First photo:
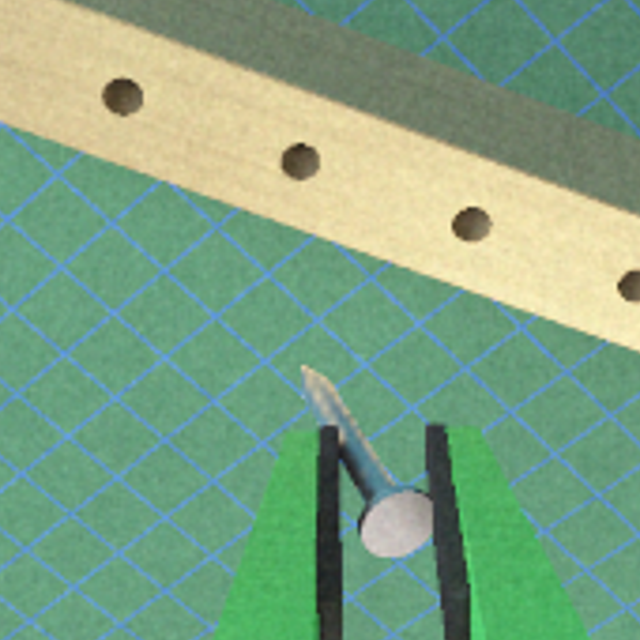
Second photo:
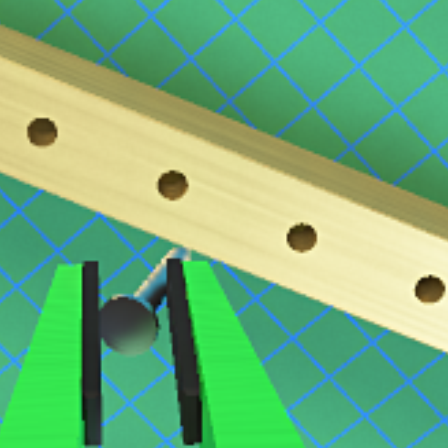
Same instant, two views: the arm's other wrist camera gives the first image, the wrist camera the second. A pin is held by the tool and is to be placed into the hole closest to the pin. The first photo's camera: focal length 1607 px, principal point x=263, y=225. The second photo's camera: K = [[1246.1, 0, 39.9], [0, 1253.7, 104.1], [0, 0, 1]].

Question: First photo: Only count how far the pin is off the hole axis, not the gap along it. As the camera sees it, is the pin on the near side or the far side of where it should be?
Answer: the far side
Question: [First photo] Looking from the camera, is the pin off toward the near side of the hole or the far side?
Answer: Far side
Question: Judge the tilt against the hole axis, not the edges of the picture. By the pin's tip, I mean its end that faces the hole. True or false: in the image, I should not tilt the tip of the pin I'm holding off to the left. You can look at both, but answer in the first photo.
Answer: True
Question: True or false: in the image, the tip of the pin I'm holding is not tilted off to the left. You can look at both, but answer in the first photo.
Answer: False
